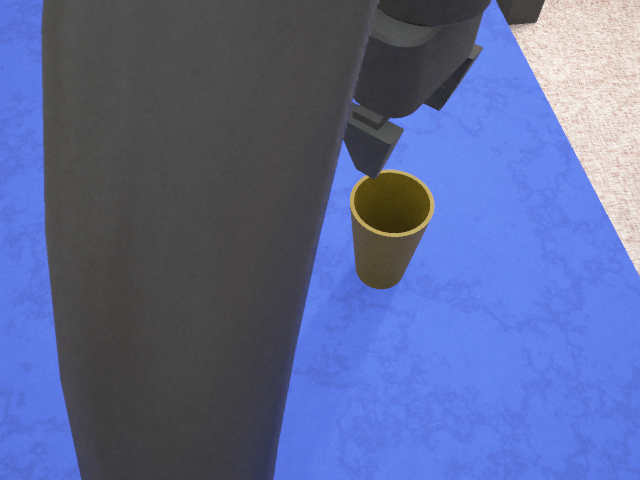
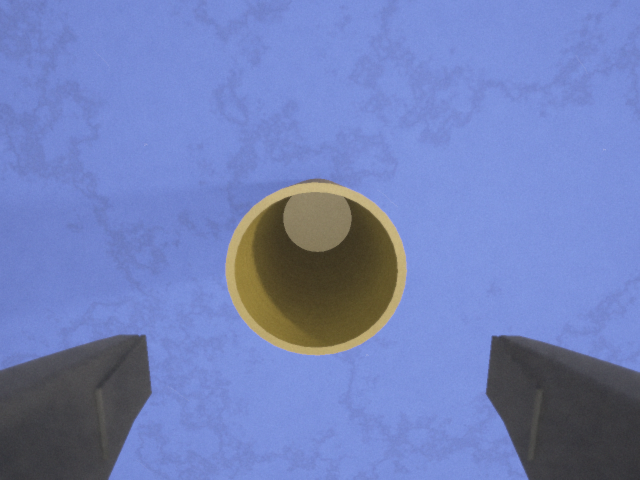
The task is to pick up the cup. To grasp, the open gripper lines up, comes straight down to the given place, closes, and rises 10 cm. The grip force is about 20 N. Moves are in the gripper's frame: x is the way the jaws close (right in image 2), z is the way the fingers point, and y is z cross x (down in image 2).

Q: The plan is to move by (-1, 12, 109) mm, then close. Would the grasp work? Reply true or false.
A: true
